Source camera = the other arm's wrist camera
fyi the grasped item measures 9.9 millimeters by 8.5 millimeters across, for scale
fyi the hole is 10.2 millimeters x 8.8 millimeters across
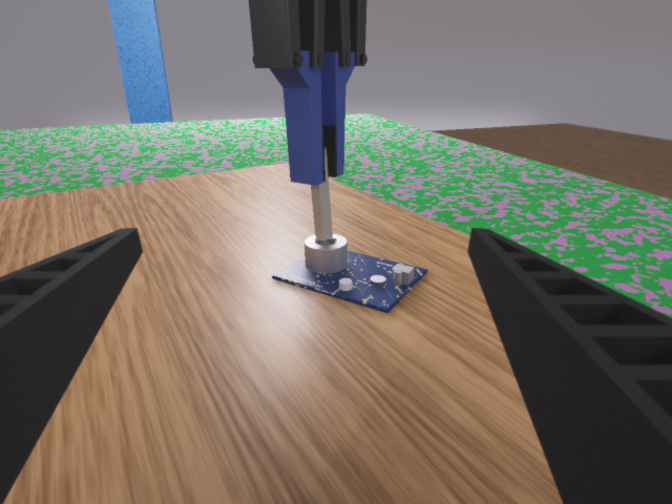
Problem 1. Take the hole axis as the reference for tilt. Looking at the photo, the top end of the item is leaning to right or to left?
left
